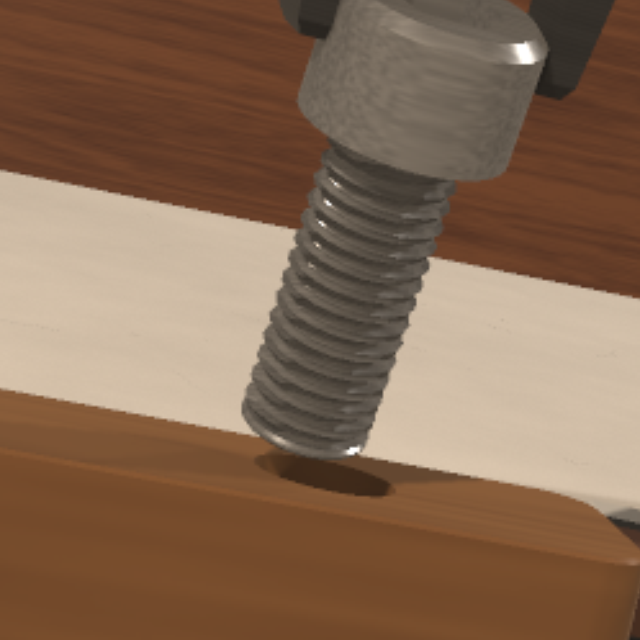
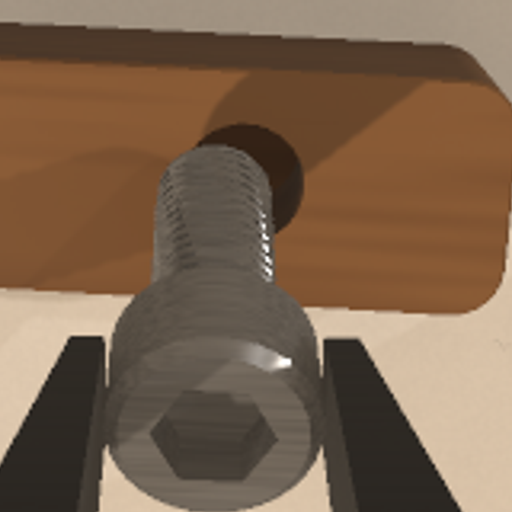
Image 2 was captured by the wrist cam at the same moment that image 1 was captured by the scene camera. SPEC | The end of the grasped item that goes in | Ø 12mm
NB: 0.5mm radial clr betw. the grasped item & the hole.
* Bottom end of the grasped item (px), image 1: (302, 427)
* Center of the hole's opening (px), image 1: (324, 475)
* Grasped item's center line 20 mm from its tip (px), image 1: (370, 227)
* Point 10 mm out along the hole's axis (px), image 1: (349, 366)
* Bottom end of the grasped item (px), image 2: (213, 192)
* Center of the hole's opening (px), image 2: (242, 184)
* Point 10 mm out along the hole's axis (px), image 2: (242, 206)
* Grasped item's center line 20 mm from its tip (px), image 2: (213, 298)
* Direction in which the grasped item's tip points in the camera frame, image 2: [0.06, -0.53, 0.85]
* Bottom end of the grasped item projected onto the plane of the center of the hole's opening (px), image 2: (214, 184)
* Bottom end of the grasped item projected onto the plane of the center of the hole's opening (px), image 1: (293, 469)

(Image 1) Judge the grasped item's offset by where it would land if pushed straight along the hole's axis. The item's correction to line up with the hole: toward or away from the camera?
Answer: Away

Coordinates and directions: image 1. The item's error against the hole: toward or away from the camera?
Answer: Toward

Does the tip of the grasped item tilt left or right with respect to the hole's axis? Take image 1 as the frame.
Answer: Left

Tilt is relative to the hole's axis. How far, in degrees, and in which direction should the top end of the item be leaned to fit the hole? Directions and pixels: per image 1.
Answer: 5° to the left

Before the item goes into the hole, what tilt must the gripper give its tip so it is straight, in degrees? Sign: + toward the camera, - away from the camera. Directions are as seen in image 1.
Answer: +16°

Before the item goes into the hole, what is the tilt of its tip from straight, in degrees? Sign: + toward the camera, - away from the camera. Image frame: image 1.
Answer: -16°
